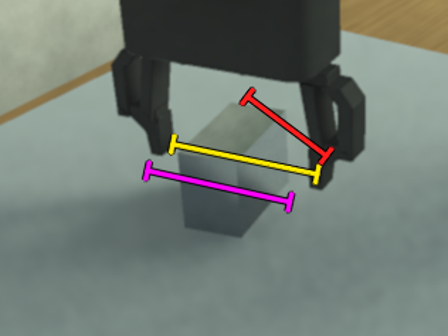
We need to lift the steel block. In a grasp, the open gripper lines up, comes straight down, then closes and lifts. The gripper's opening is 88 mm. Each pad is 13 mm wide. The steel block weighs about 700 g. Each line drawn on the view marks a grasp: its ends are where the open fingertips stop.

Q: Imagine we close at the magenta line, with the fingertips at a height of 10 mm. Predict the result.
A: It's held firmly, and lifts cleanly.
